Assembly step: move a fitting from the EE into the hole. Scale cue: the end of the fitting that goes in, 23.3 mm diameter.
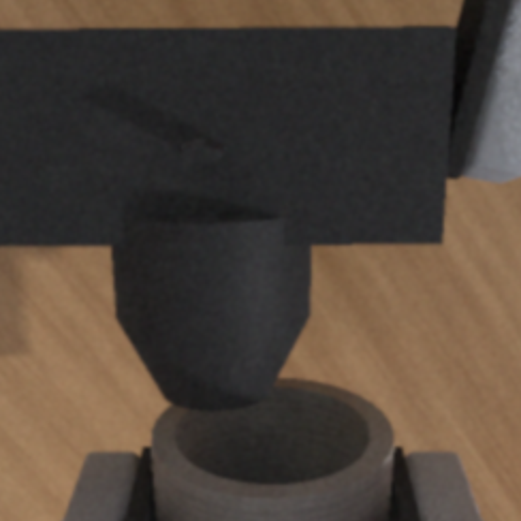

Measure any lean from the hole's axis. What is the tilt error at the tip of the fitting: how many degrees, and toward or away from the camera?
8° toward the camera
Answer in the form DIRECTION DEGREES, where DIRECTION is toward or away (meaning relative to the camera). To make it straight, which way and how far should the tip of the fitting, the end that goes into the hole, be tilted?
away 8
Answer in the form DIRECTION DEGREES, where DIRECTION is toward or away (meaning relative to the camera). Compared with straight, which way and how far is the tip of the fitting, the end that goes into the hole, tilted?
toward 8
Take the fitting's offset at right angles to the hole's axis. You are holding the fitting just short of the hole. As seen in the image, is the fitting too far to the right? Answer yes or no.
No
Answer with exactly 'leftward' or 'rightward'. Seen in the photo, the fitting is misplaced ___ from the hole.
leftward
